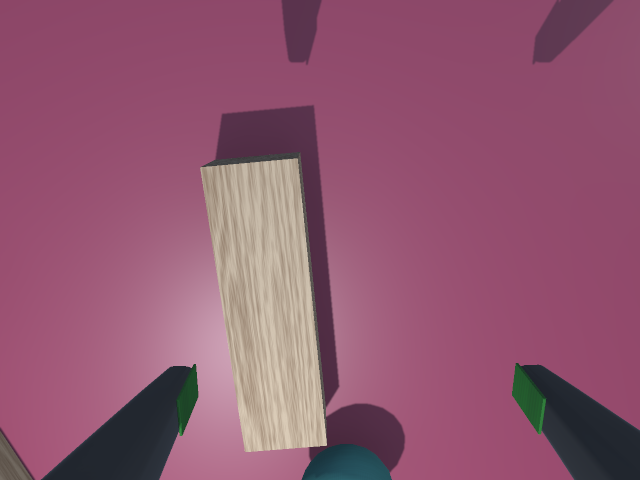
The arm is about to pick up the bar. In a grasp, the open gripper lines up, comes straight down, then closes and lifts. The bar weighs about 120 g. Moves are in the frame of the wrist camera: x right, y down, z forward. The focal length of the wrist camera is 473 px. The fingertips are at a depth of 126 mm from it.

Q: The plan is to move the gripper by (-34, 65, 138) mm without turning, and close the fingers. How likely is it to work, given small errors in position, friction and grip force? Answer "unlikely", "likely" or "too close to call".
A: likely
